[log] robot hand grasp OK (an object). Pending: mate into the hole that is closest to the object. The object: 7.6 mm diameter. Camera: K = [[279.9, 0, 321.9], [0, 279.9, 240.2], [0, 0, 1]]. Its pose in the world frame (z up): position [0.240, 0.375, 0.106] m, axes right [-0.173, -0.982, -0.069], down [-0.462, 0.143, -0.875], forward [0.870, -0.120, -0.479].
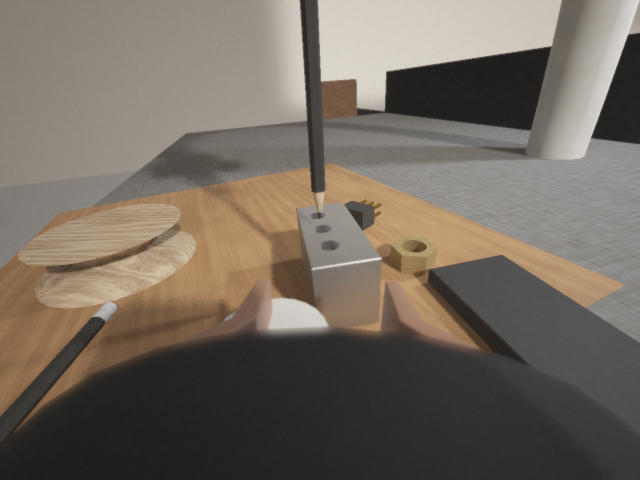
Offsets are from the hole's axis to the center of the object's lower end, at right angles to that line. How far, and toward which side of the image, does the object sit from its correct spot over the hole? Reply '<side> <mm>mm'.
left 1.1mm
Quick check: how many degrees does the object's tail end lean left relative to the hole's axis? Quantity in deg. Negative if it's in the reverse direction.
-2
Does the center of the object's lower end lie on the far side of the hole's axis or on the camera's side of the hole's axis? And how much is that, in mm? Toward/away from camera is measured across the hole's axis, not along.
0.6 mm to the far side
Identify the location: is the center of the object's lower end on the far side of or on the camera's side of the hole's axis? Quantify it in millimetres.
0.6 mm to the far side
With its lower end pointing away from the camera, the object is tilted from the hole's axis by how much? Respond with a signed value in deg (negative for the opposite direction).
-3
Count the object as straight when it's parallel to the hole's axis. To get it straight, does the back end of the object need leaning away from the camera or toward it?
Toward the camera
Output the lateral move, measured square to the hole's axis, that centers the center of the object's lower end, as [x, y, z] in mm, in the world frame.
[-0.7, -1.0, 0.0]
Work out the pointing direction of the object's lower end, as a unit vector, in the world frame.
[-0.05, 0.03, -1.00]
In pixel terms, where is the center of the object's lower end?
[319, 218]
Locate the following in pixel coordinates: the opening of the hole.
[322, 228]
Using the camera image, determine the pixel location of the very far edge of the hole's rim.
[322, 225]
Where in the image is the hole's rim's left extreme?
[313, 229]
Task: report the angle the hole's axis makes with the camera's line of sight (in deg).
64
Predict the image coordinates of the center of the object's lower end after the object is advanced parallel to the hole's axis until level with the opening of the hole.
[320, 228]
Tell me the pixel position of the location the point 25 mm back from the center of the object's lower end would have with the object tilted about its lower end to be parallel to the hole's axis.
[316, 174]
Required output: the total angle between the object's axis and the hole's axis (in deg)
4
